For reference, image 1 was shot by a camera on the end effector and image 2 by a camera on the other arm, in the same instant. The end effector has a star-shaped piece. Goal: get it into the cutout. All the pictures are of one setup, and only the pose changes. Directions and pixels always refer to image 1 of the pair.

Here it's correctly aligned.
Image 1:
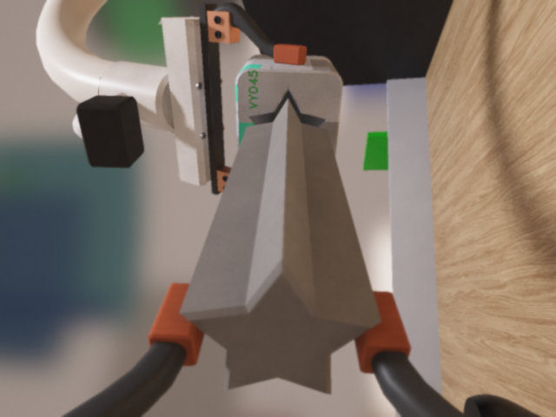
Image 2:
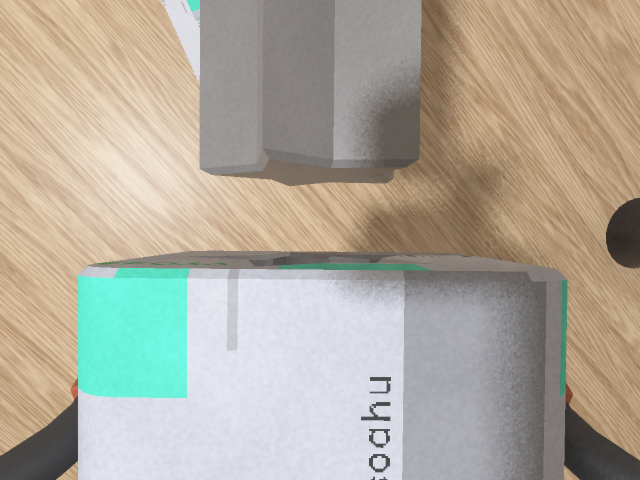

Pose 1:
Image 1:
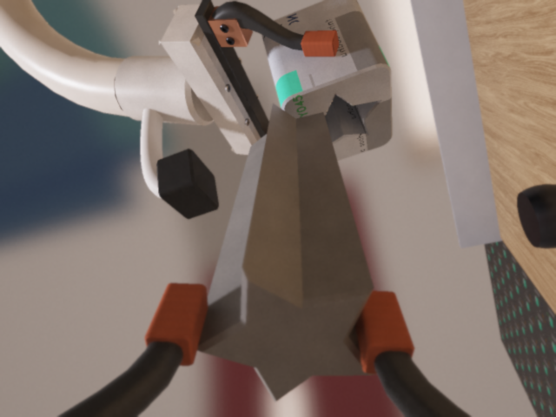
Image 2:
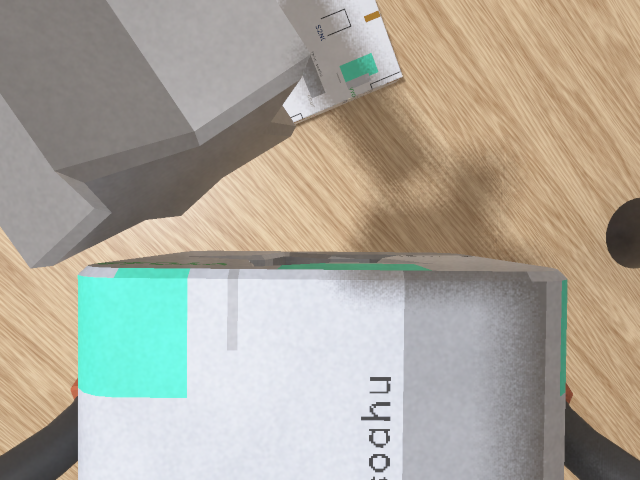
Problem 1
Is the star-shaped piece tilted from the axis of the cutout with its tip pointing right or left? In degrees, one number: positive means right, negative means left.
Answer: 2

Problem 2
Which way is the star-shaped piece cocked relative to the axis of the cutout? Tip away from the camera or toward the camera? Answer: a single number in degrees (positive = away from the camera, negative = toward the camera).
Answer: 34

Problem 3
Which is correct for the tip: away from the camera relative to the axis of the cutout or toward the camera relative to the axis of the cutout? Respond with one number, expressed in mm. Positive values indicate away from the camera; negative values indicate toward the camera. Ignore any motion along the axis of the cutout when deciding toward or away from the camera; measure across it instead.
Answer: -15

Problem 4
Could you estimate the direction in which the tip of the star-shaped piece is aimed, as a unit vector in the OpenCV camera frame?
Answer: [0.03, -0.49, 0.87]

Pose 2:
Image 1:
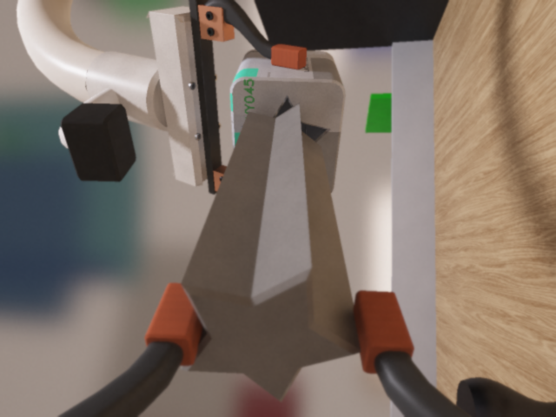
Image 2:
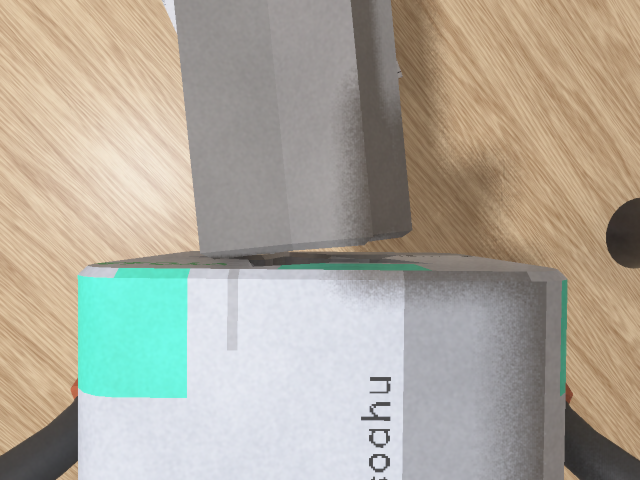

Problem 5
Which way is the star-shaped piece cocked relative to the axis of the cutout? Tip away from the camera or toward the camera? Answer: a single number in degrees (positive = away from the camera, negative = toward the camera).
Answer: 6

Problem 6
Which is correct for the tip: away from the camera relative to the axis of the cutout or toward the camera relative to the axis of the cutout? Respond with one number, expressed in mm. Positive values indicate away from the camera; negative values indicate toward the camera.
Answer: -1

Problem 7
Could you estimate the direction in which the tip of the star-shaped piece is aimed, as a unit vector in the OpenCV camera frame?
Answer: [0.03, -0.49, 0.87]

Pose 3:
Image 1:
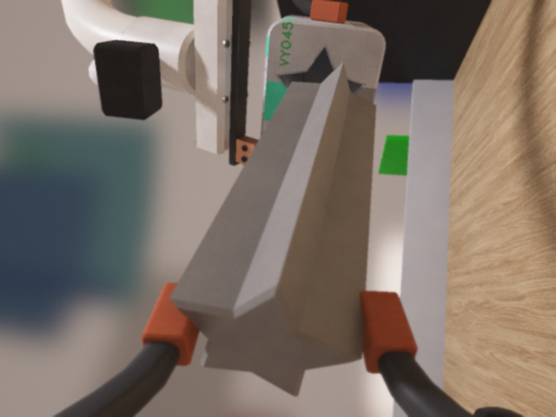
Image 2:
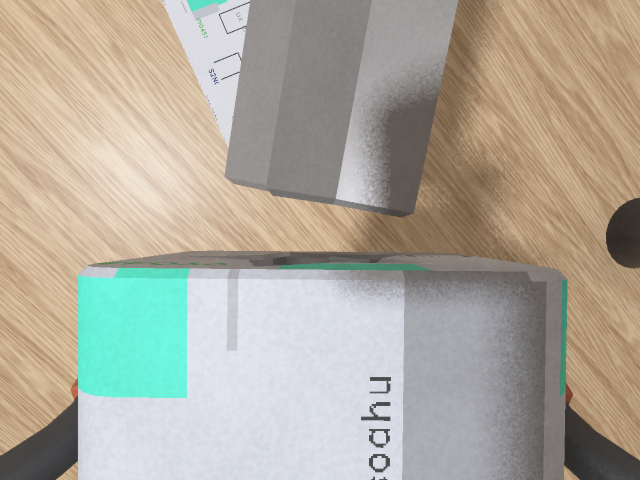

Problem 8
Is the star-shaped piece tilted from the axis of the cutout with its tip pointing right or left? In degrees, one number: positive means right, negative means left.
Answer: 7

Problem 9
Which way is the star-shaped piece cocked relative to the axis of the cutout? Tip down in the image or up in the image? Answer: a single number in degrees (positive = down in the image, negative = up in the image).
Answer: -9

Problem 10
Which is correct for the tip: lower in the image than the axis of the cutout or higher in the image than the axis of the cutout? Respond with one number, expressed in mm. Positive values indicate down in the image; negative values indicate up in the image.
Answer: 3

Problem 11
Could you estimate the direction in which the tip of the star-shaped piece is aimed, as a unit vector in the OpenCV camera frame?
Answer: [0.22, -0.61, 0.76]

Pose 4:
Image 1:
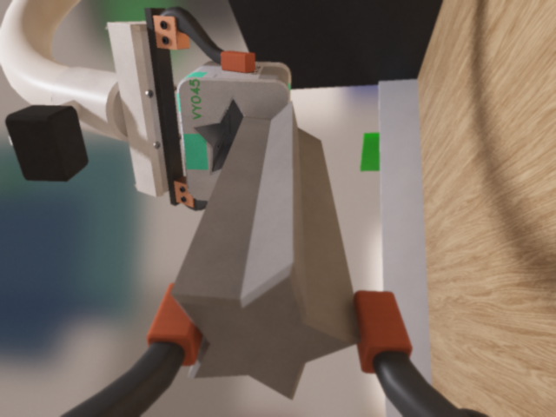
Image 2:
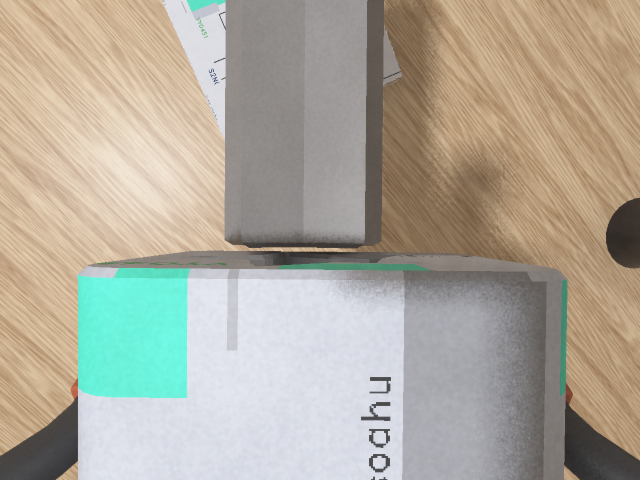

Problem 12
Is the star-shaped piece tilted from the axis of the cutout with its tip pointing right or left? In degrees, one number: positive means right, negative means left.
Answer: 0

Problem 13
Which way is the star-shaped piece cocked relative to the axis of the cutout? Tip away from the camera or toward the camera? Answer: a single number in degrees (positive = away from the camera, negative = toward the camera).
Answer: 0

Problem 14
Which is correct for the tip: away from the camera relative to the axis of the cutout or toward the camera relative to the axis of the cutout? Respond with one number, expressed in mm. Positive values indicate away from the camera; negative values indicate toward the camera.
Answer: -9

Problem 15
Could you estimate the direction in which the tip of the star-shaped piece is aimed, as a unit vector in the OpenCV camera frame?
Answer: [0.03, -0.49, 0.87]

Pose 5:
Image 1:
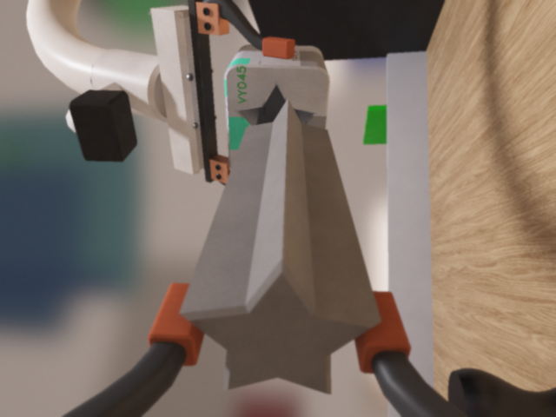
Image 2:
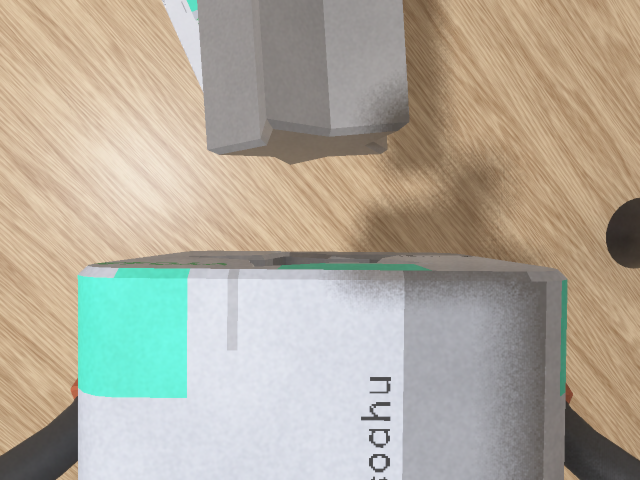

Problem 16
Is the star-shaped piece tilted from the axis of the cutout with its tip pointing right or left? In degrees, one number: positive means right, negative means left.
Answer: 0

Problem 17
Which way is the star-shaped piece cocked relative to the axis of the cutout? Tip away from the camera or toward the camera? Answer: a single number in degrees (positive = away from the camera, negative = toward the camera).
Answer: 4

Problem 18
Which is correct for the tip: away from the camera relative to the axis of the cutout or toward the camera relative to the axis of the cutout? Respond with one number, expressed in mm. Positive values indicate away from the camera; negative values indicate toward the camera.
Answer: -1

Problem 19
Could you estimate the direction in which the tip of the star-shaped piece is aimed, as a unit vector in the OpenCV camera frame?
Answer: [0.03, -0.49, 0.87]
